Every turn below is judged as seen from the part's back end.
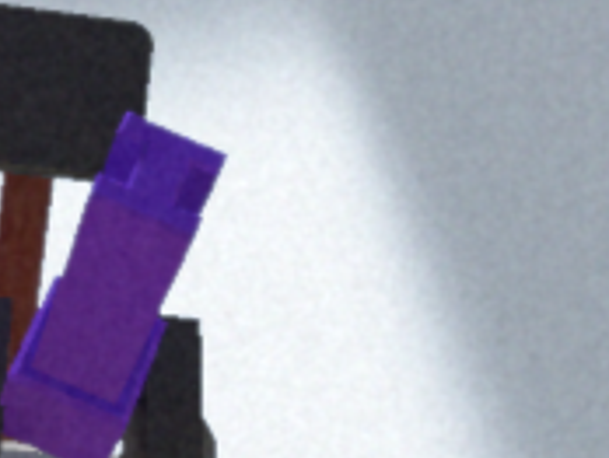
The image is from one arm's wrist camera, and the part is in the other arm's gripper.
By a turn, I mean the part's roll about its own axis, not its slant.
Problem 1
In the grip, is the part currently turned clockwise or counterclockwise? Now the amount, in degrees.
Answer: counterclockwise, 19 deg

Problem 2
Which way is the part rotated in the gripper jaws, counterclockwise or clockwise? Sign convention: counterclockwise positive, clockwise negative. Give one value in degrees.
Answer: 19
